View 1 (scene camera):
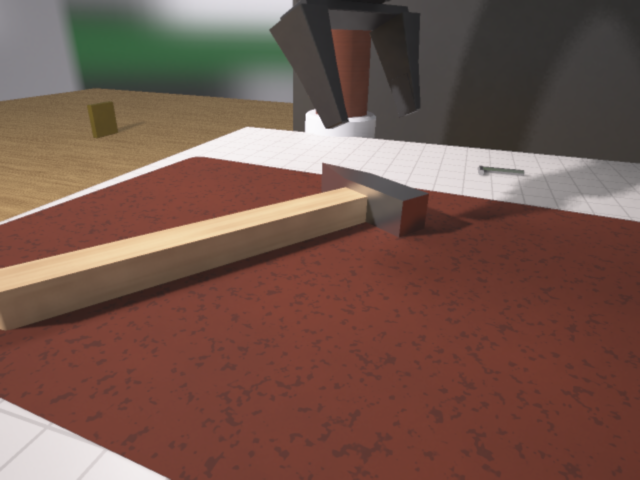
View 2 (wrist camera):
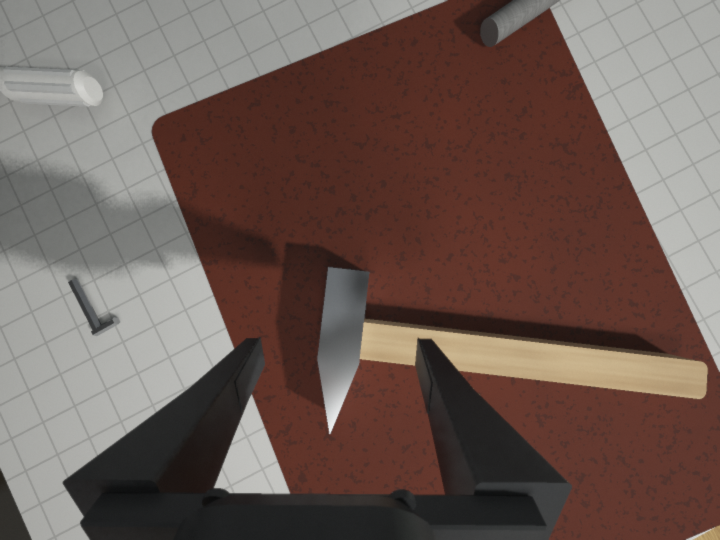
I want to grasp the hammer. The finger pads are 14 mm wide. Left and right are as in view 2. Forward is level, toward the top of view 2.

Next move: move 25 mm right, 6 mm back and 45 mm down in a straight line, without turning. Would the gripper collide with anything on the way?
Yes
